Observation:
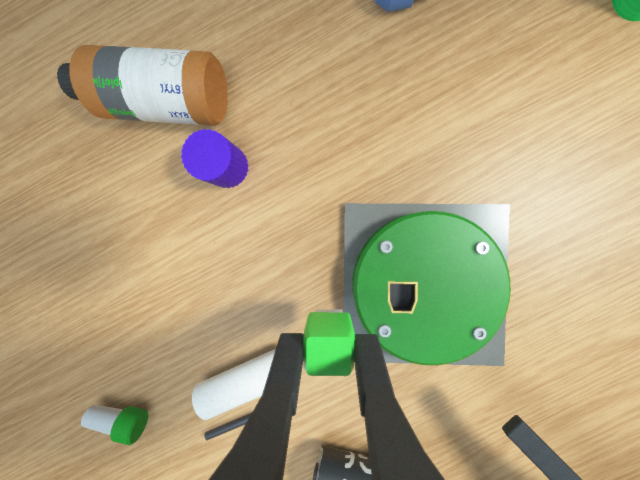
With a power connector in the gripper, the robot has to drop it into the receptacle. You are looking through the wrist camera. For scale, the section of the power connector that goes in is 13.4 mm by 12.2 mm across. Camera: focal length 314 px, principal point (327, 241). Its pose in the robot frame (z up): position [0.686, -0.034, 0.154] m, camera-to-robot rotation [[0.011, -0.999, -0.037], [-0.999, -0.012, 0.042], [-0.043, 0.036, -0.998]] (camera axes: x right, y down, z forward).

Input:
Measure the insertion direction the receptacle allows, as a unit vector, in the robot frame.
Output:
[0.00, 0.00, -1.00]

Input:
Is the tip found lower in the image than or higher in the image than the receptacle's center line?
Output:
lower

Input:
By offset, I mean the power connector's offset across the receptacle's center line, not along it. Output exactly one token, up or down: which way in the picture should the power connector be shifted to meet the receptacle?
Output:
up

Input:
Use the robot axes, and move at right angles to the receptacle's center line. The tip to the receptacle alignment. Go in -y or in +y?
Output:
-y

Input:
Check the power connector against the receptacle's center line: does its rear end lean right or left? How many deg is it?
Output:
2 deg right

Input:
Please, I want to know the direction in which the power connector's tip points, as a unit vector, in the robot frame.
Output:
[0.00, 0.04, -1.00]

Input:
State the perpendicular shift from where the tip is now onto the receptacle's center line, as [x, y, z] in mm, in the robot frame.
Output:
[9.5, -36.1, 0.0]

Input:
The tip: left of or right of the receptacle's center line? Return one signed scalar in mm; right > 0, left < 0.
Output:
-36

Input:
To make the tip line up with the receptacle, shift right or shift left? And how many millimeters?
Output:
36 mm right

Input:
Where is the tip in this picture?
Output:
(328, 323)

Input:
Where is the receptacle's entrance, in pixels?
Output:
(402, 297)

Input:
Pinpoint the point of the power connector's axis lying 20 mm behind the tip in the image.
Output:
(328, 339)

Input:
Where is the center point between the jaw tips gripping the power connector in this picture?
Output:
(328, 342)

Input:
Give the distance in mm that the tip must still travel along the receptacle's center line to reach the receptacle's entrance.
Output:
15 mm

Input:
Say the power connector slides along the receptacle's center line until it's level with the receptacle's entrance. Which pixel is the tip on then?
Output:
(329, 314)
